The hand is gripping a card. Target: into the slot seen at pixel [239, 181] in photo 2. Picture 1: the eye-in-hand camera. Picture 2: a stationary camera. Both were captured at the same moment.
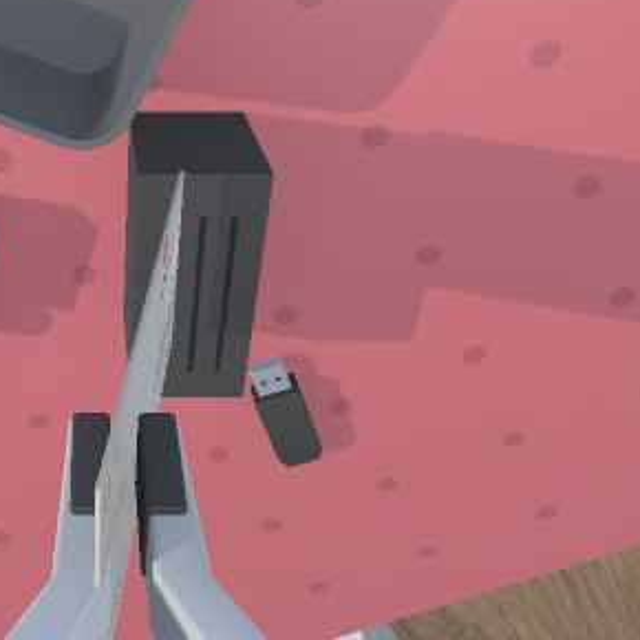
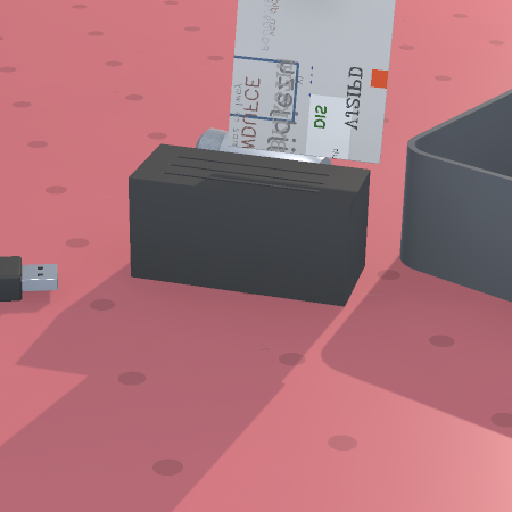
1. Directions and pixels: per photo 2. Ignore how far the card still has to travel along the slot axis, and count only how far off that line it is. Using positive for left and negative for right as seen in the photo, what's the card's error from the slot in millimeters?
-21.4 mm

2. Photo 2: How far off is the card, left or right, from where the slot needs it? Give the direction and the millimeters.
21.4 mm right

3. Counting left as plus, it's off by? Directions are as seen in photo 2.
-21.4 mm

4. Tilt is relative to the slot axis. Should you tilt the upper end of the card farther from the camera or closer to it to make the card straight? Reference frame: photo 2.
closer

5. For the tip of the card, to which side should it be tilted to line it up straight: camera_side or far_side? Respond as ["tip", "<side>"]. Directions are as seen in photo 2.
["tip", "far_side"]

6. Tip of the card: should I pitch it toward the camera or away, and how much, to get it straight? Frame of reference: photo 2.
Away, 14°

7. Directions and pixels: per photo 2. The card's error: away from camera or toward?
Away from the camera.

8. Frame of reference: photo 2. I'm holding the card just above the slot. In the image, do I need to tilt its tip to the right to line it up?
Yes

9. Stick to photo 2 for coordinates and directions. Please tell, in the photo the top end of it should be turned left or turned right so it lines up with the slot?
left
